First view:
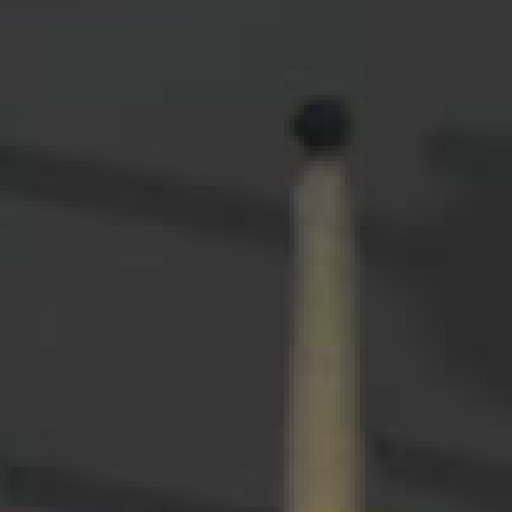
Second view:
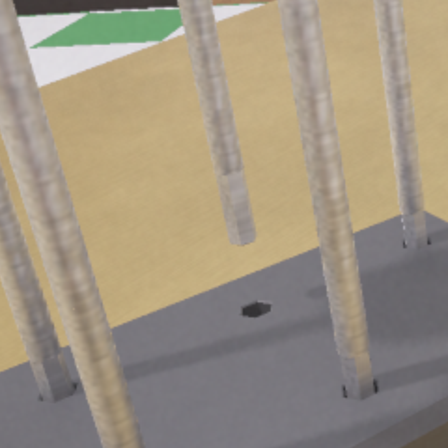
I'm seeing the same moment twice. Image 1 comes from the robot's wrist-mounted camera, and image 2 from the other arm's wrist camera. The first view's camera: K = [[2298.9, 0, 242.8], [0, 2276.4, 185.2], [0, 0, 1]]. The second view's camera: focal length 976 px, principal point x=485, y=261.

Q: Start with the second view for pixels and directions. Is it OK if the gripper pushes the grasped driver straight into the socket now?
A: Not yet. Turn the grasped driver 5 deg counterclockwise, as seen from its tail end. Then slide it straight in.
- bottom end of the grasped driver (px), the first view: x=325, y=187
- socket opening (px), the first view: x=323, y=127
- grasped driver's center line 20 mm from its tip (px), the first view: x=324, y=328
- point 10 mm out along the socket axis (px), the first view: x=321, y=186
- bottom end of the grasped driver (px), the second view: x=243, y=240
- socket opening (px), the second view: x=256, y=308
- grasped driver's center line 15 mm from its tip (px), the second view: x=221, y=131
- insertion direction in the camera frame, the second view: [0.07, 0.88, 0.47]
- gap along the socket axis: 10.3 mm
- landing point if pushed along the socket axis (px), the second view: x=258, y=308
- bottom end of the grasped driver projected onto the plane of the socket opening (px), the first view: x=327, y=126
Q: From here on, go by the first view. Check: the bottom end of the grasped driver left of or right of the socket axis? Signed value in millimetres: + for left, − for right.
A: -0.2
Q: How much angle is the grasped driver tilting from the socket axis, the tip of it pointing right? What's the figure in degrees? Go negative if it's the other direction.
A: -1
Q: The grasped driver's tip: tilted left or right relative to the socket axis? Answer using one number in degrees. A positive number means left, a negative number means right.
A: +1
